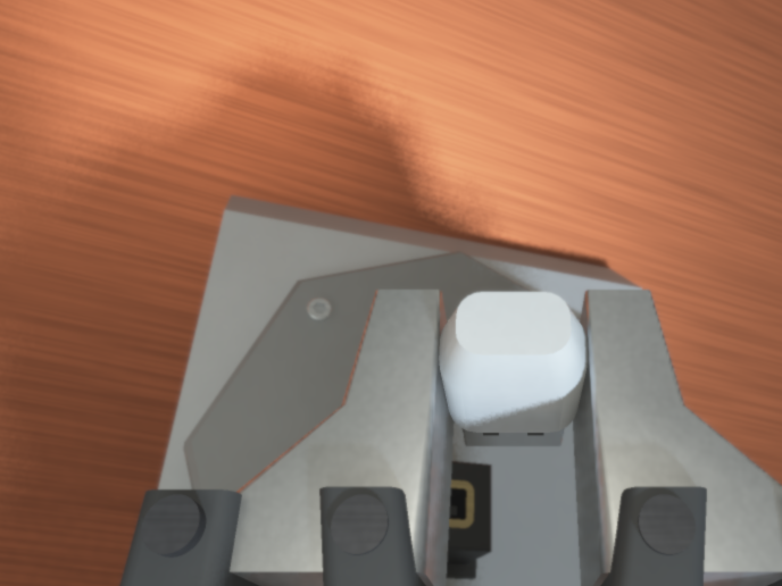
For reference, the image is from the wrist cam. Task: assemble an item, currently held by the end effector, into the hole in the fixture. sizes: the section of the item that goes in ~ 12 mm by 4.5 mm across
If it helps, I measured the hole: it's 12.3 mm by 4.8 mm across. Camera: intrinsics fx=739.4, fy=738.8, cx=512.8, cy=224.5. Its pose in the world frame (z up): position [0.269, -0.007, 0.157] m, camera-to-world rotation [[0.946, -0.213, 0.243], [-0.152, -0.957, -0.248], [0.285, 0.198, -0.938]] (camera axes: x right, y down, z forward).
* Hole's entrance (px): (429, 501)
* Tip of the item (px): (513, 429)
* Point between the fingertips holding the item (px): (513, 337)
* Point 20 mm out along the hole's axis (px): (471, 468)
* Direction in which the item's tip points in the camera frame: [0.00, 0.55, 0.84]
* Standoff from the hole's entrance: 31.6 mm
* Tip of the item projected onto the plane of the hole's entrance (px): (438, 489)
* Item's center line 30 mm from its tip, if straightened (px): (631, 334)
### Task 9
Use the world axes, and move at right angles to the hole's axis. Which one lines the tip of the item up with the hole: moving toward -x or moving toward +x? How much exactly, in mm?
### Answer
-x, 1.9 mm
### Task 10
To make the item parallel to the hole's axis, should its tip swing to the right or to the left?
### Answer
Left
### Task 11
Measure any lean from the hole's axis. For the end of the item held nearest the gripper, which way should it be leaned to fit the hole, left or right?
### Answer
right
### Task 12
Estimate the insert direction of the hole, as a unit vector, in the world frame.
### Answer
[-0.28, -0.63, -0.73]
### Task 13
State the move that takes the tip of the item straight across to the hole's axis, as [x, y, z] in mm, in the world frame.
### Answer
[-1.9, -0.8, 1.4]
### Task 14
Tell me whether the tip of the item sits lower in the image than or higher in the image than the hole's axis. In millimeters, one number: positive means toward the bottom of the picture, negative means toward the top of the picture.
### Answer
-2.0
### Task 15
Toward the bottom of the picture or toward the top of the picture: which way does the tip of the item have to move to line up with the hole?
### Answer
Down
